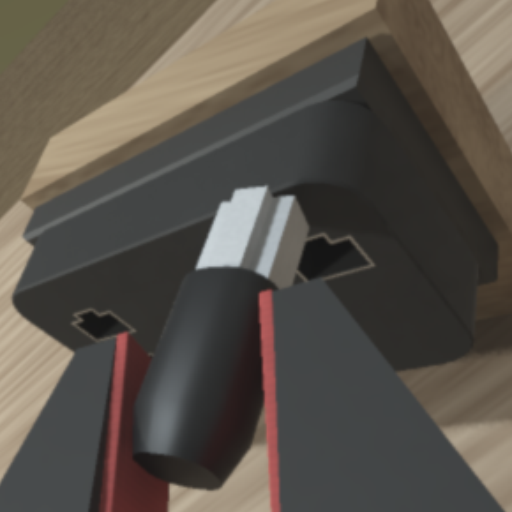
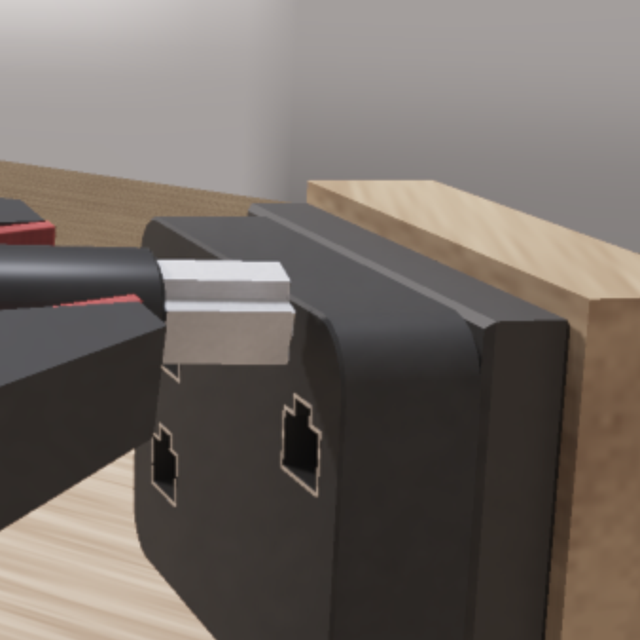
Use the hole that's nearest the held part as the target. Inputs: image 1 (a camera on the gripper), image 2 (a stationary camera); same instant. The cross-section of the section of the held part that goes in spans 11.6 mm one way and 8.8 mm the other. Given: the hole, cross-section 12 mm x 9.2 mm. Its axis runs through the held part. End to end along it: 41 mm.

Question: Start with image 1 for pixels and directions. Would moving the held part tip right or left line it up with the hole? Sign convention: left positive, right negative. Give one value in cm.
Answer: -1.1
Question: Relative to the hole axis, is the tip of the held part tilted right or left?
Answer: right
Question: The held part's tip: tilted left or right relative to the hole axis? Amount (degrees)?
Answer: right, 3.5°
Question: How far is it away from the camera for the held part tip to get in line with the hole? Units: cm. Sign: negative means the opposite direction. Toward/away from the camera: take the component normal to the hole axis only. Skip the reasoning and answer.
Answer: 1.2
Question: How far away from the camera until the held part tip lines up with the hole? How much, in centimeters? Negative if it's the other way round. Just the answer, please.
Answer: 1.2
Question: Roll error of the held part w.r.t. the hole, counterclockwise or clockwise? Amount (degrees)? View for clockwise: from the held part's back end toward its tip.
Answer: clockwise, 14.8°
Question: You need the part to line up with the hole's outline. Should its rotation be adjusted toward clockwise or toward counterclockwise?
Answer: It should be adjusted toward counterclockwise.
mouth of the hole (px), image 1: (327, 261)
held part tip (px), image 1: (265, 213)
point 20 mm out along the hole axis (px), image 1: (307, 366)
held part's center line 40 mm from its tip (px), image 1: (179, 463)
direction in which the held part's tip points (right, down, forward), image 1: [0.29, -0.84, 0.45]
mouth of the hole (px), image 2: (300, 450)
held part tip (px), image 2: (279, 315)
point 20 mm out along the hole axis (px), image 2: (135, 458)
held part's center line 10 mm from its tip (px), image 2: (195, 314)
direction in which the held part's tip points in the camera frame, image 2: [0.96, 0.00, 0.27]
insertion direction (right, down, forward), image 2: [0.95, -0.04, 0.32]
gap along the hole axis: 0.3 cm
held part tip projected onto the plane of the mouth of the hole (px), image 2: (306, 314)
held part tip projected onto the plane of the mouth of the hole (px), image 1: (270, 197)
